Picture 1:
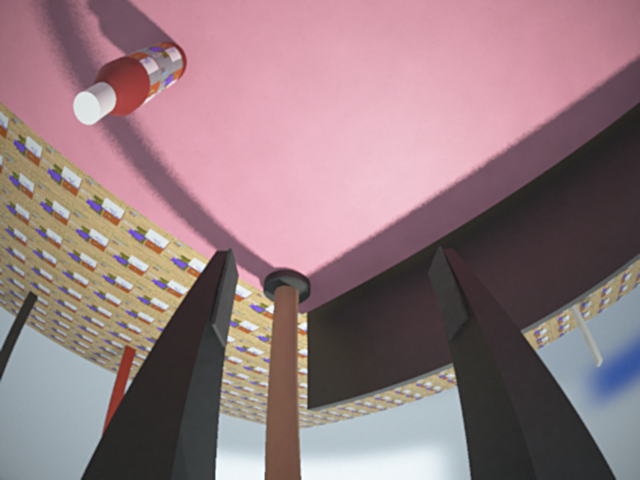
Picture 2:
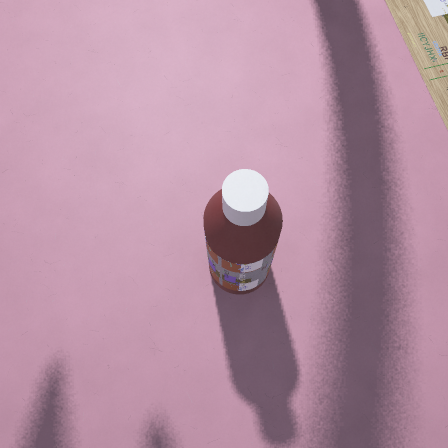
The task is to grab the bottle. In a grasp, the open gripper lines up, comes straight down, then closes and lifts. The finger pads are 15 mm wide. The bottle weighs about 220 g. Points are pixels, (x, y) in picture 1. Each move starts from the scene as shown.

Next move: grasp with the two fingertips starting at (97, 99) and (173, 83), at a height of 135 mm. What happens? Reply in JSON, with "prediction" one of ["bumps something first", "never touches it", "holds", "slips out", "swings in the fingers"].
{"prediction": "bumps something first"}

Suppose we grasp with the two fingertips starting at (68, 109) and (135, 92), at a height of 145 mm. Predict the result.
It's held firmly, and lifts cleanly.

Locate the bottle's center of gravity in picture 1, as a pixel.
(140, 76)
